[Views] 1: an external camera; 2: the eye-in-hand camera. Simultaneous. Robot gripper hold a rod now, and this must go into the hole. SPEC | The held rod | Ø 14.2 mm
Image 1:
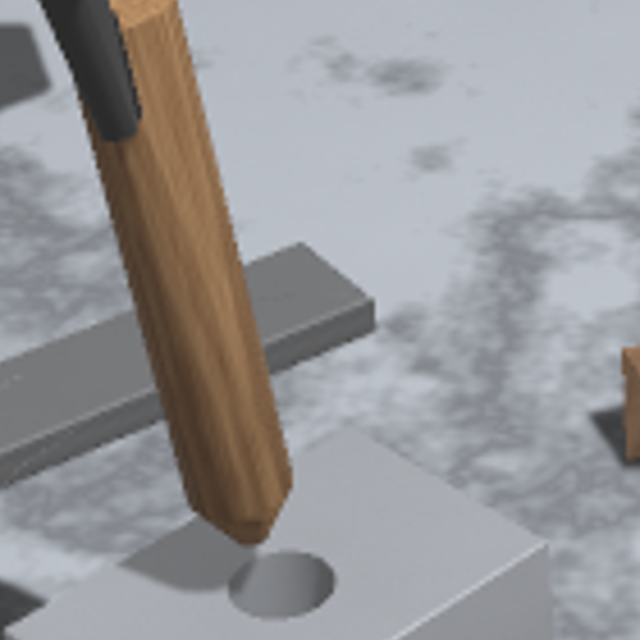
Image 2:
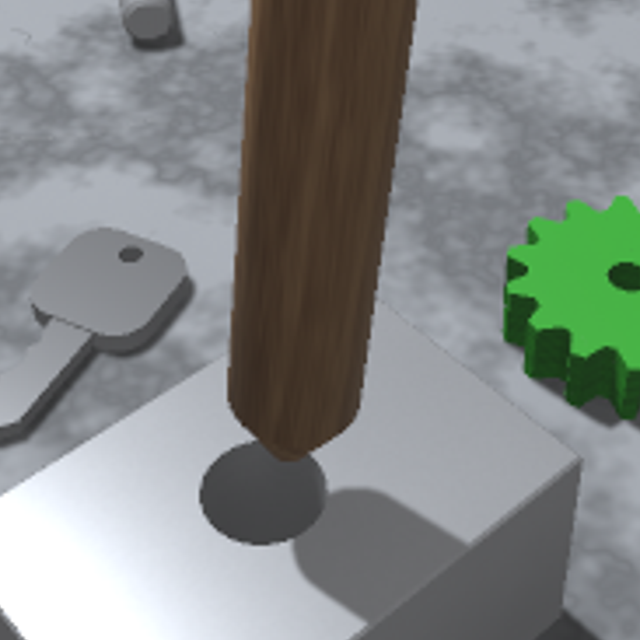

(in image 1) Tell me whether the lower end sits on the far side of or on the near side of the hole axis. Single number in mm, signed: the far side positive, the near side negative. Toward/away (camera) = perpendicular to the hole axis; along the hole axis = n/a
1
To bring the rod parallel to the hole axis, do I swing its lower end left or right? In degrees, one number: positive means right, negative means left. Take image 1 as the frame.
-5.7
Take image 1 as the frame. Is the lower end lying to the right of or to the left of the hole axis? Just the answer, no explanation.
left
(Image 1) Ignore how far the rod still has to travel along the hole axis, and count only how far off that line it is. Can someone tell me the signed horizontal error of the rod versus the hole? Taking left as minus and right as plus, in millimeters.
-3 mm
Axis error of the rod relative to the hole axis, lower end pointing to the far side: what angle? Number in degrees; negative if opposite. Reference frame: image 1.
0.6
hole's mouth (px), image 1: [281, 584]
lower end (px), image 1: [252, 536]
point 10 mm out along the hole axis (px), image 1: [274, 525]
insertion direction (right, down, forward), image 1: [0.03, 0.83, 0.56]
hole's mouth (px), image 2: [263, 490]
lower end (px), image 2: [288, 447]
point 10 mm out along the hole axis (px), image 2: [259, 432]
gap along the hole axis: 8 mm
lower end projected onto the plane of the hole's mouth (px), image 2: [290, 493]
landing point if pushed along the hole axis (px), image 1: [258, 584]
